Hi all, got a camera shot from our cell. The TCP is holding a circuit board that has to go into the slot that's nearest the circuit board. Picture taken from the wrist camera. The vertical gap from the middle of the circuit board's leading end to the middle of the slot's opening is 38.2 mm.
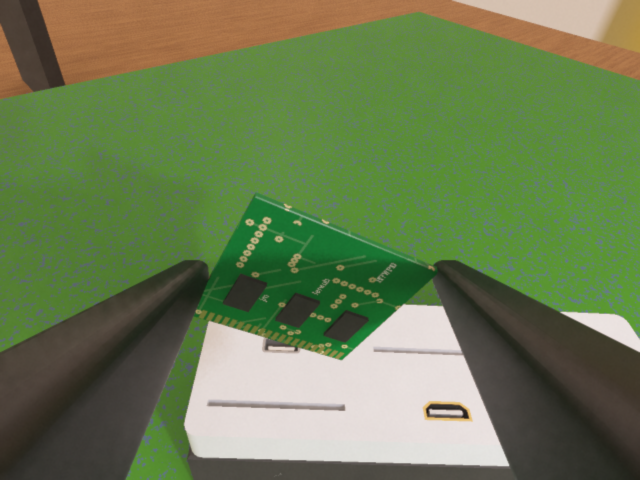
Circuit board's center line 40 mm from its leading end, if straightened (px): (269, 225)
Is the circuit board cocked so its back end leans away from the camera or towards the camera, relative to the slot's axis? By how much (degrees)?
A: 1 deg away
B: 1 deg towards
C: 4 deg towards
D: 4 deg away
C
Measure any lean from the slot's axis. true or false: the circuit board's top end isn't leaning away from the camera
true
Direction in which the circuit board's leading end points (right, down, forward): [-0.48, 0.64, 0.60]
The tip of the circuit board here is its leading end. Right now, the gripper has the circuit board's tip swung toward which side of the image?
Left
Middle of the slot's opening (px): (276, 405)
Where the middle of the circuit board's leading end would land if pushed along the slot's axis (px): (270, 405)
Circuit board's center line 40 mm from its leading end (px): (345, 246)
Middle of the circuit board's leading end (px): (270, 337)
